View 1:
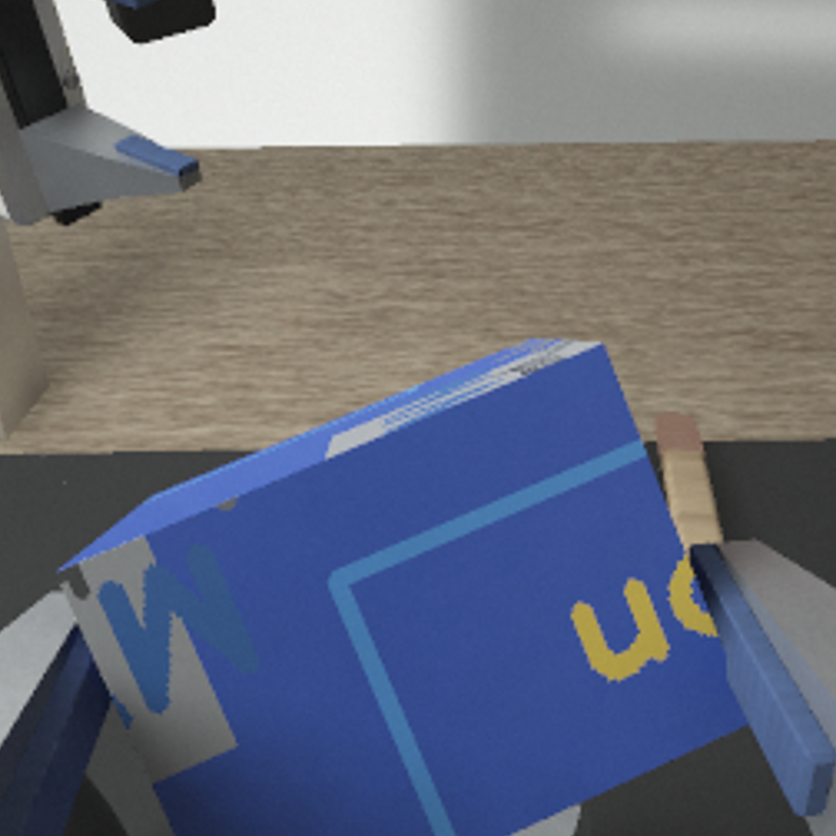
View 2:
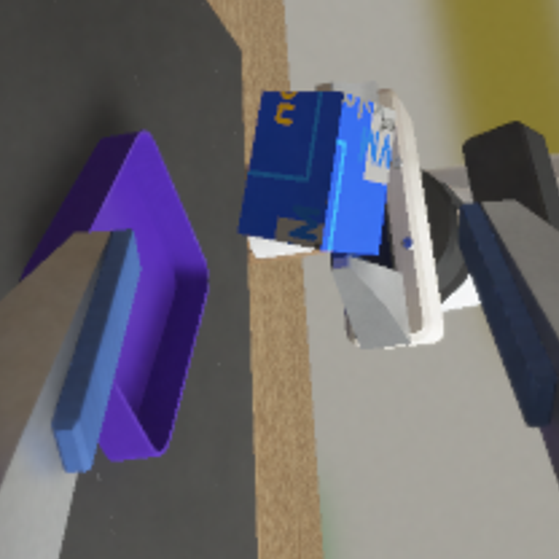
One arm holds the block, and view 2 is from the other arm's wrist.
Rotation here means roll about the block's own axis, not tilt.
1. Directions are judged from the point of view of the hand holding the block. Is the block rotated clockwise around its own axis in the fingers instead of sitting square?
no
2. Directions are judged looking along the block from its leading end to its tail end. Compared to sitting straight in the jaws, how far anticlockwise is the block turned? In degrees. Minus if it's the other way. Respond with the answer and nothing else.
-19.0
